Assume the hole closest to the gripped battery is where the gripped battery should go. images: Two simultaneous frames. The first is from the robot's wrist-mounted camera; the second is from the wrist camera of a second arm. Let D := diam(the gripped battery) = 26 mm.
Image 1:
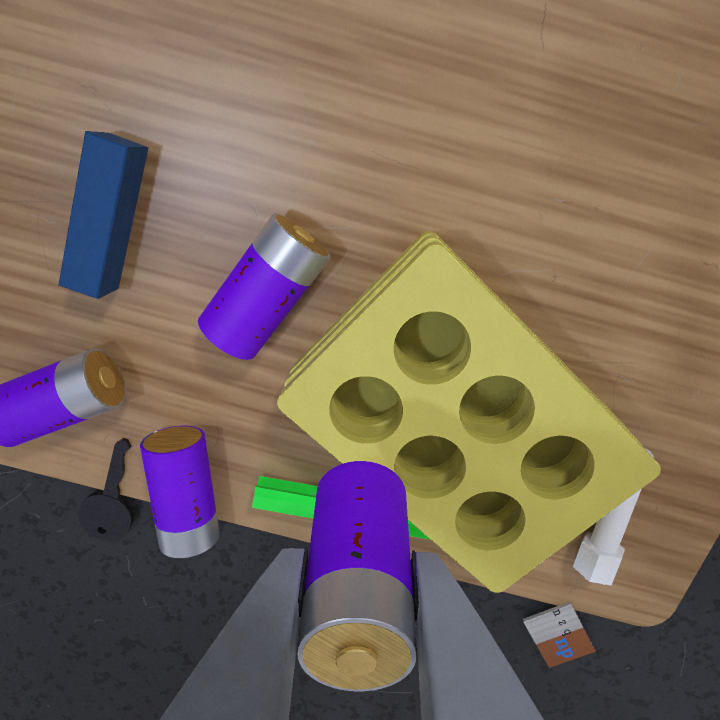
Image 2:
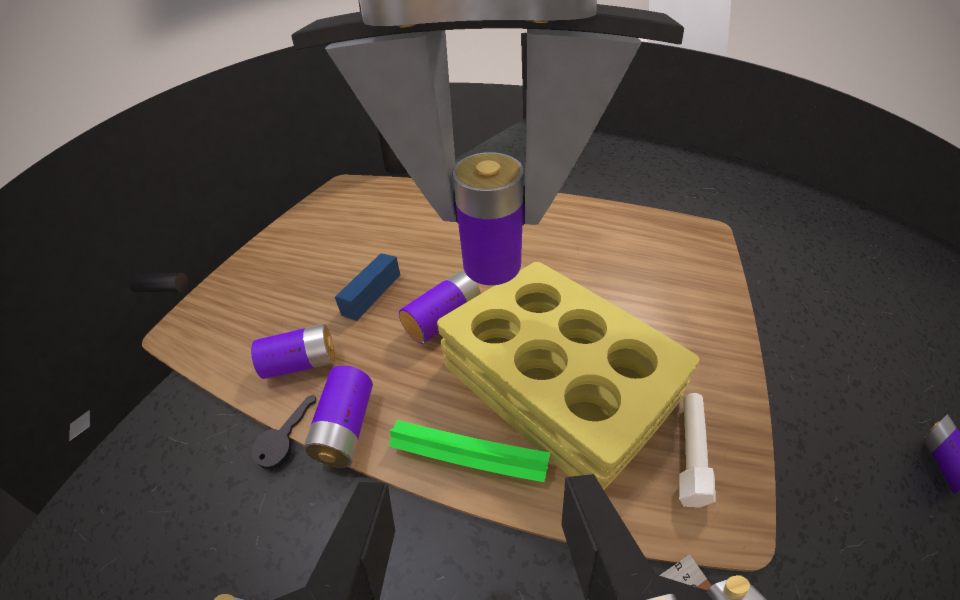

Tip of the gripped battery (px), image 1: [361, 494]
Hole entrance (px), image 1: [366, 410]
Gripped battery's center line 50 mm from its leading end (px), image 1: [356, 658]
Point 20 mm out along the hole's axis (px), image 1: [363, 436]
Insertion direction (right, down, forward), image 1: [0.05, -0.34, 0.94]
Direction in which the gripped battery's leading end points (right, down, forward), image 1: [0.02, -0.50, 0.86]
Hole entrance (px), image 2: [495, 325]
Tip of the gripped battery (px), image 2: [492, 264]
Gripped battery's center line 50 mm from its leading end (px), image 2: [488, 169]
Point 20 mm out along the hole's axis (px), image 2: [494, 296]
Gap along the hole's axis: 44 mm
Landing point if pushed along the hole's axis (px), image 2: [495, 333]
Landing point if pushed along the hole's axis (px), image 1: [366, 426]
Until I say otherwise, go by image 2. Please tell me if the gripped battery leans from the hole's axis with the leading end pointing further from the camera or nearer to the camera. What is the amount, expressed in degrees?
Further, 10.6°
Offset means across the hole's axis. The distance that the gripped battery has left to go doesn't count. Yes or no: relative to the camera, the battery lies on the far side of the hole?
No
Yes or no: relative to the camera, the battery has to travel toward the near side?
No
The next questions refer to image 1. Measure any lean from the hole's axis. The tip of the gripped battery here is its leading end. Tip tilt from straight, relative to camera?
10.4° toward the camera.
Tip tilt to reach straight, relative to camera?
10.4° away from the camera.
